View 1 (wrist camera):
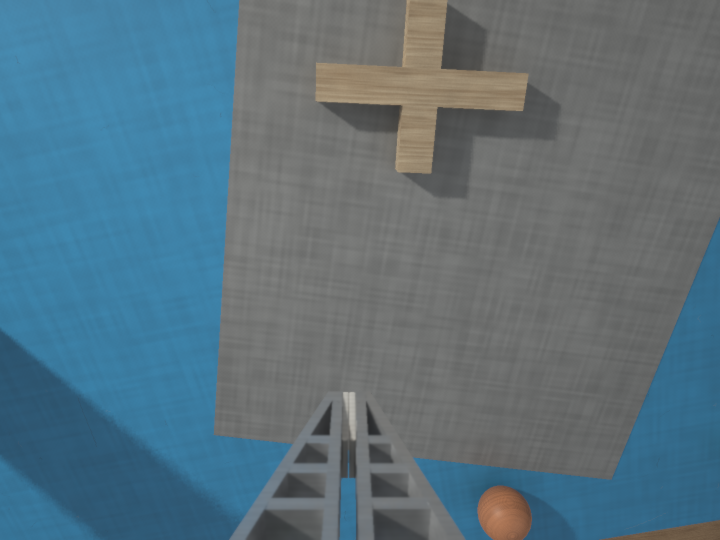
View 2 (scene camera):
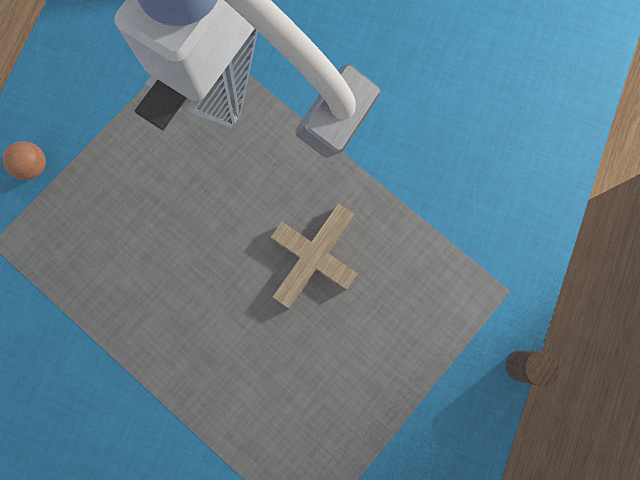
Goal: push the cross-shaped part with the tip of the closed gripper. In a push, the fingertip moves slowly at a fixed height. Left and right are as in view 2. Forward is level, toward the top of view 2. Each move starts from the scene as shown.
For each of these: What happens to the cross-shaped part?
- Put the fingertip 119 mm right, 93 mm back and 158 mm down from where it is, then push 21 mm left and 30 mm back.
It slides, and turns clockwise by about 25° (seen from above).
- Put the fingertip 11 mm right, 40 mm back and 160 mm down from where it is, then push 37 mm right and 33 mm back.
It slides along with almost no turn.
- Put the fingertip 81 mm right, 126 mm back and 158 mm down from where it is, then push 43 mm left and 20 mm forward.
It slides, and turns clockwise by about 30° (seen from above).
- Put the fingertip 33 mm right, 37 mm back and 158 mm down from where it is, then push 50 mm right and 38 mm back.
It slides, and turns clockwise by about 20° (seen from above).
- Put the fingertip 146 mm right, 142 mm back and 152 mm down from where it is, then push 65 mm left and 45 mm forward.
It slides along with almost no turn.
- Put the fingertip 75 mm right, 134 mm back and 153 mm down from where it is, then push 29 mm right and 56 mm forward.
It slides, and turns counterclockwise by about 45° (seen from above).
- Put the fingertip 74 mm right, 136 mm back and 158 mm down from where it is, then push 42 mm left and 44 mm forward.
It slides, and turns clockwise by about 40° (seen from above).
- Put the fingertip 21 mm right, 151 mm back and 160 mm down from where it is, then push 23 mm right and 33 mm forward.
It slides along with almost no turn.
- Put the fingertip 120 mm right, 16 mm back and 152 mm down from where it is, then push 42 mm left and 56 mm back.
It slides along with almost no turn.
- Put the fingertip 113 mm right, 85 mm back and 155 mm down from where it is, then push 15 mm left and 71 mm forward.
It slides, and turns counterclockwise by about 15° (seen from above).
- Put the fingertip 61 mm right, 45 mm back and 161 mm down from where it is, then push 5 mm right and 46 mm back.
It slides along with almost no turn.
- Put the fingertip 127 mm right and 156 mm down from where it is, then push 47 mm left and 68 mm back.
It slides along with almost no turn.
